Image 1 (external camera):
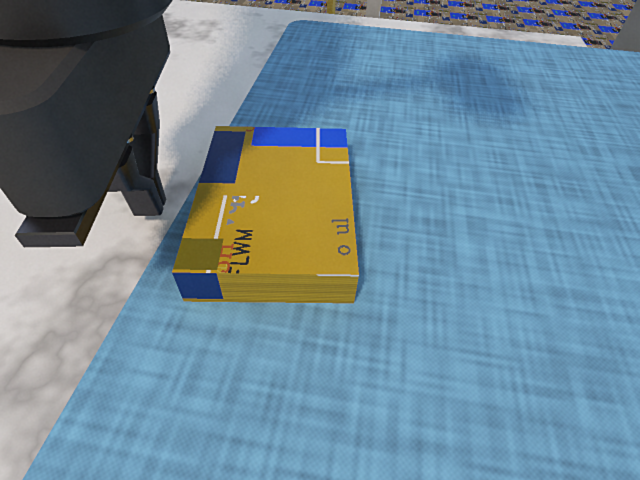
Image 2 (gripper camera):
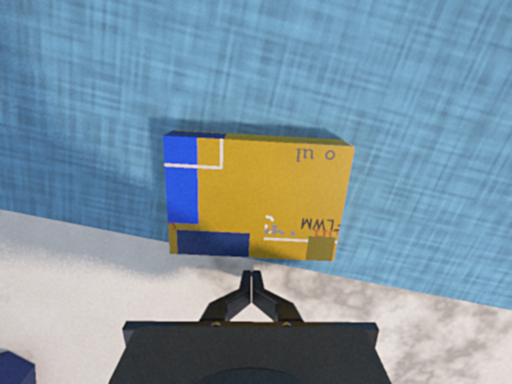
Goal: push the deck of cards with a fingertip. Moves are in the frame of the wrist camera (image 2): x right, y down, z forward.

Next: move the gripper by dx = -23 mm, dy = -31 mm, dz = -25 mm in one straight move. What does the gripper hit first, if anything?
The deck of cards
